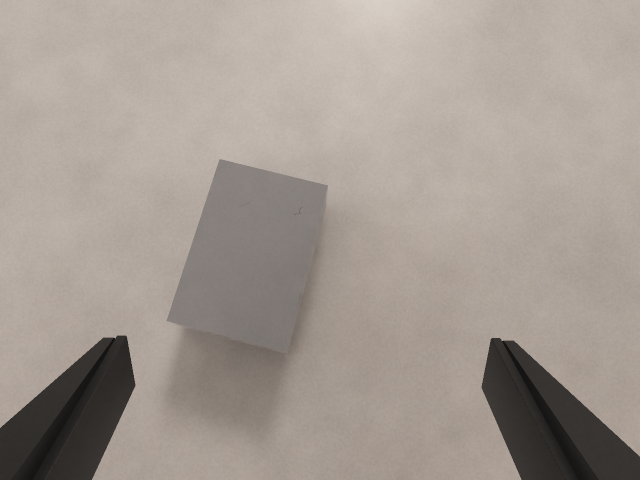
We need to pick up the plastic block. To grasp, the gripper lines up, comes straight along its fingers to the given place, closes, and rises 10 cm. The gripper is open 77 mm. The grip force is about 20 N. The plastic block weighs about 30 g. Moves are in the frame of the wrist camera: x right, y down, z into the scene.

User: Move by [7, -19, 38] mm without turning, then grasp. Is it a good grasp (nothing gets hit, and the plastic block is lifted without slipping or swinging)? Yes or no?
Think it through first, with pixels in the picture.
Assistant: Open fingertips: [205, 264] and [467, 266]
Their height above the table: 17 mm
Way in: a finger hits the plastic block at [194, 299].
Answer: No
